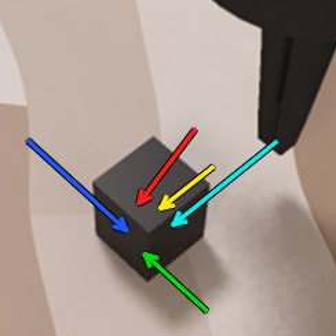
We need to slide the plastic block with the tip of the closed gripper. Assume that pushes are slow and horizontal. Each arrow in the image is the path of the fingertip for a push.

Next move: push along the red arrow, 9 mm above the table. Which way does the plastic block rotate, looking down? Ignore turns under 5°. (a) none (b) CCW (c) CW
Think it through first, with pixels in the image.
The push goes from (194, 130) to (139, 203).
In the image, it goes mostly down.
The center of mass is at (150, 210). Projected to the push's height, it's at (150, 222).
The push's line passes left of the center of mass.
Pushing down, left of the center of mass, turns it counterclockwise.
Answer: b
